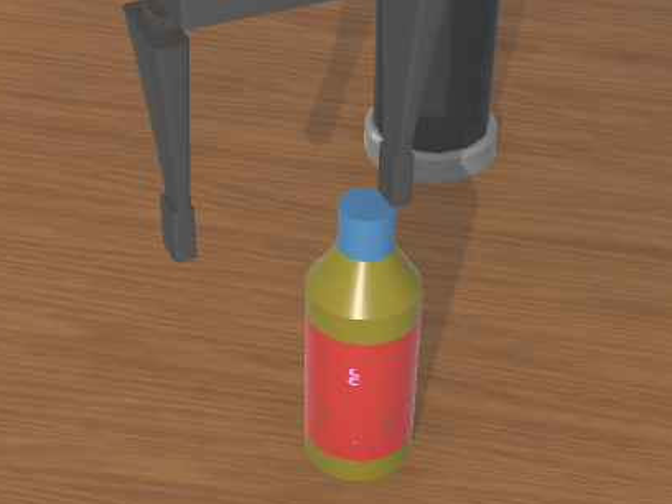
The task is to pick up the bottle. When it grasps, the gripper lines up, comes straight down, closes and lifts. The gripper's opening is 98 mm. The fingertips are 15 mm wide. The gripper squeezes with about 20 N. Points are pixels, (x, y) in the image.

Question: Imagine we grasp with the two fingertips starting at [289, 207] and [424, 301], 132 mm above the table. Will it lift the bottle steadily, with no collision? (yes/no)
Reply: yes
